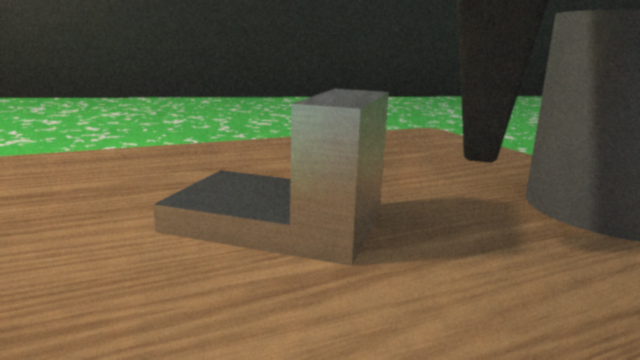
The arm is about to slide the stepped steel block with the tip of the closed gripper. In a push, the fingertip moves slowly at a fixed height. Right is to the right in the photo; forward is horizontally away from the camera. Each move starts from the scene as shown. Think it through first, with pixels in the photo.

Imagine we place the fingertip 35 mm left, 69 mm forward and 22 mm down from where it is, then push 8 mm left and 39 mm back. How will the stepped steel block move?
Center of mass: (308, 182)
Path: (357, 164) to (344, 188)
Looking along the push, its line passes 12 mm left of the center of mass.
Pushing on the left turns it clockwise.
Answer: It slides, and turns clockwise by about 10° (seen from above).

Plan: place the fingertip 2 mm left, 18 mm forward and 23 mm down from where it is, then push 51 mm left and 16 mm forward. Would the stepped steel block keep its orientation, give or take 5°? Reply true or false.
Center of mass: (308, 182)
Path: (451, 203) to (320, 187)
Looking along the push, its line passes 17 mm right of the center of mass.
Pushing on the right turns it counterclockwise.
Answer: false

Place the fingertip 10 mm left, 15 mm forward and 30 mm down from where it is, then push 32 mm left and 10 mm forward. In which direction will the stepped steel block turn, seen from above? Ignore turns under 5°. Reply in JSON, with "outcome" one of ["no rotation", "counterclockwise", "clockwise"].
Center of mass: (308, 182)
Path: (431, 222) to (346, 210)
Looking along the push, its line passes 12 mm right of the center of mass.
Pushing on the right turns it counterclockwise.
Answer: {"outcome": "counterclockwise"}

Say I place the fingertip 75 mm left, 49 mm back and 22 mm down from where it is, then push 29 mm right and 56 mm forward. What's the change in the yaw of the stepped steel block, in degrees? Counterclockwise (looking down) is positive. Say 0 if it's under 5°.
Center of mass: (308, 182)
Path: (233, 285) to (339, 209)
Looking along the push, its line passes 16 mm right of the center of mass.
Pushing on the right turns it counterclockwise.
Answer: 16

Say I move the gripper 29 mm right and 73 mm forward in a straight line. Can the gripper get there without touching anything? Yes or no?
Path of the gripper's tip: (479, 158) to (490, 122)
Height above the table: 35 mm to 35 mm
Nothing is in the way.
Answer: Yes

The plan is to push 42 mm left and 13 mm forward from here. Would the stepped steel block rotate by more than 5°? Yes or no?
Center of mass: (308, 182)
Path: (479, 158) to (353, 145)
The line of the push goes through the center of mass.
That leaves almost no lever to turn it.
Answer: No
